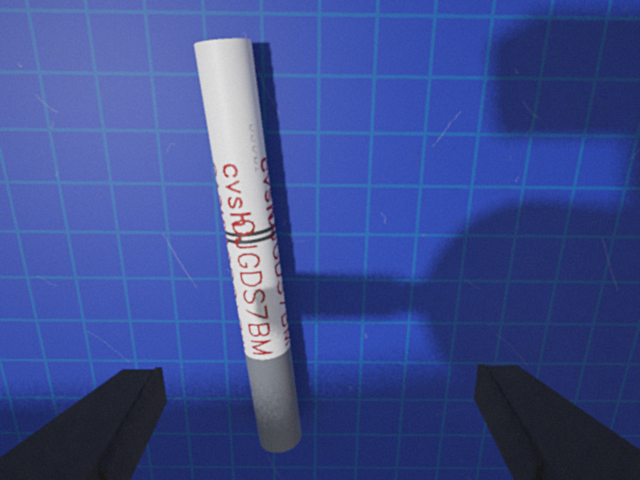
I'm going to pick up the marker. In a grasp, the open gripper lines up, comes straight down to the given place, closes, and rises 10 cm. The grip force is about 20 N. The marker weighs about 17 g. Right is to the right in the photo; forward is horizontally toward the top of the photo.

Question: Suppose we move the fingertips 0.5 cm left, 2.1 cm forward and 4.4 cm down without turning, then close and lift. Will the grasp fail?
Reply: Yes.

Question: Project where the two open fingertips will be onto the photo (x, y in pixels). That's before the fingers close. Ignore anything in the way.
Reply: (186, 233) and (419, 231)

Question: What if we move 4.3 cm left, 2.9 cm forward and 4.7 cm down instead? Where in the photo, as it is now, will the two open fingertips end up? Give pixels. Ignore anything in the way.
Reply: (60, 206) and (293, 203)

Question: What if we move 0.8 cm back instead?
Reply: (169, 414) and (471, 411)

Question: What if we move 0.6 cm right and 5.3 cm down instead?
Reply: (234, 284) and (442, 282)

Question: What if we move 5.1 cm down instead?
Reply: (213, 287) and (425, 285)

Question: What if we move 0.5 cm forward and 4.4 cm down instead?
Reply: (207, 283) and (431, 281)

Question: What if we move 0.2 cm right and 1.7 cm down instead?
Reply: (192, 342) and (459, 340)
